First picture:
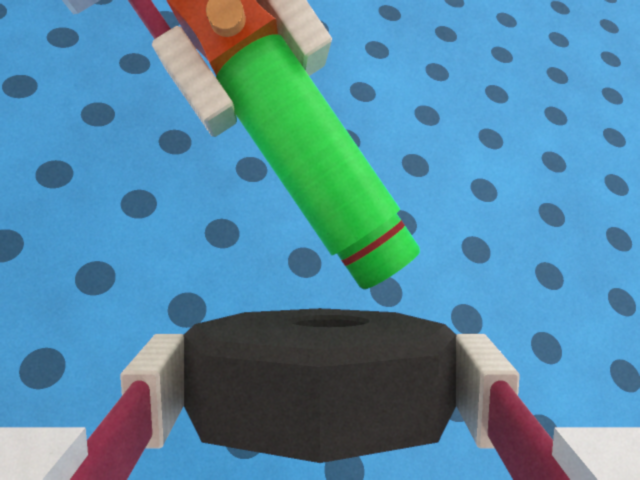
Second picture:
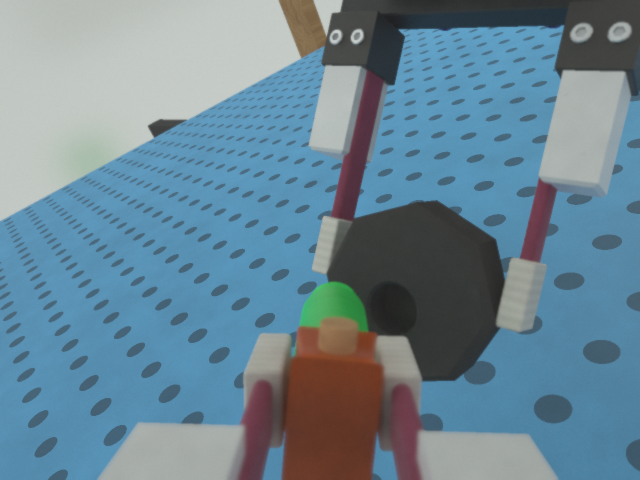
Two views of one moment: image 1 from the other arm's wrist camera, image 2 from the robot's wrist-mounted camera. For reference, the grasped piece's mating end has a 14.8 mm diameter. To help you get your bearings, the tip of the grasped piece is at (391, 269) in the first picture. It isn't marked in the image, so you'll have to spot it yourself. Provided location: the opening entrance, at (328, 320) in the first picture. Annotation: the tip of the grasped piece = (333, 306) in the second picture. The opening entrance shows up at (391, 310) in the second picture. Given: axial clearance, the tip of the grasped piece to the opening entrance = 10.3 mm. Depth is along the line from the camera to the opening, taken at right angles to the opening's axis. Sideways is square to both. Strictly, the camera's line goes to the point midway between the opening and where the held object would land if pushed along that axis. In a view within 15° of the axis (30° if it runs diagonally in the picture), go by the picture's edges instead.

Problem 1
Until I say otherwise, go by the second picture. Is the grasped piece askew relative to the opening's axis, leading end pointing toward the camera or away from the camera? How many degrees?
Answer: Away, 30°
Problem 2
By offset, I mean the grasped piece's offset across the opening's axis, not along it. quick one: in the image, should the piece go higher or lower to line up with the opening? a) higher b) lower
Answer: b
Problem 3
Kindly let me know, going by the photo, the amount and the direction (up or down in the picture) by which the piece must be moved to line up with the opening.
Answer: Down, 7 mm
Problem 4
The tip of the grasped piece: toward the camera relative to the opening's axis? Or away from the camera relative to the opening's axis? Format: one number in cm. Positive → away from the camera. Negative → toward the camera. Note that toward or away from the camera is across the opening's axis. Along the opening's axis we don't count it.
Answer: 1.1
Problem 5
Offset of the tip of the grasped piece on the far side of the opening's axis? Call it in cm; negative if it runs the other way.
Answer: 1.1
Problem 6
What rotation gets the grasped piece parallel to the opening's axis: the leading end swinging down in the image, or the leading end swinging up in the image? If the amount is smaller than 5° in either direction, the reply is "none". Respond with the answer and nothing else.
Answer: Down
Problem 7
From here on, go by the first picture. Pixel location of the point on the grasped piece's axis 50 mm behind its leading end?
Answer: (253, 67)
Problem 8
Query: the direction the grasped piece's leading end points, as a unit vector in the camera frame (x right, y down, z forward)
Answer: [0.57, 0.82, 0.02]
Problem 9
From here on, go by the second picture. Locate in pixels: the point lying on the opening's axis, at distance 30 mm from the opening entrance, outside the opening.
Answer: (330, 336)
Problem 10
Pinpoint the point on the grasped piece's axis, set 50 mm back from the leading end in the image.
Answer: (332, 386)
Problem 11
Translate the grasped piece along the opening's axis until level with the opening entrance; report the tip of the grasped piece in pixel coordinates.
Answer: (353, 299)
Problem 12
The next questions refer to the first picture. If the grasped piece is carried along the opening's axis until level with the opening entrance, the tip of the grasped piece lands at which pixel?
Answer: (391, 320)
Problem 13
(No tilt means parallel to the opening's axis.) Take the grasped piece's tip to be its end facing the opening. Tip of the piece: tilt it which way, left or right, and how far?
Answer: 34° to the left
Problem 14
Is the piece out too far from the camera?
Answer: Yes
